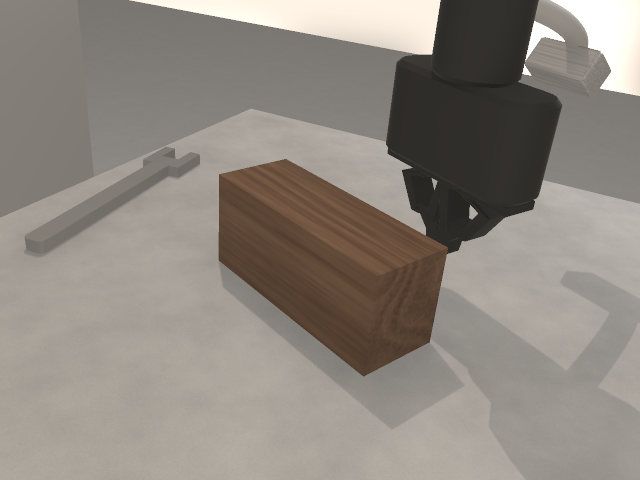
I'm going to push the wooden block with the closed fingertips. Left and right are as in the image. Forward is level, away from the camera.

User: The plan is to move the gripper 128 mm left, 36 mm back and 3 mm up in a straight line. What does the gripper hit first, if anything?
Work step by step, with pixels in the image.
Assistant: Path of the gripper's tip: (441, 247) to (238, 258)
Height above the table: 33 mm to 36 mm
After 36 mm, a finger hits the wooden block at (406, 239).
Answer: The wooden block
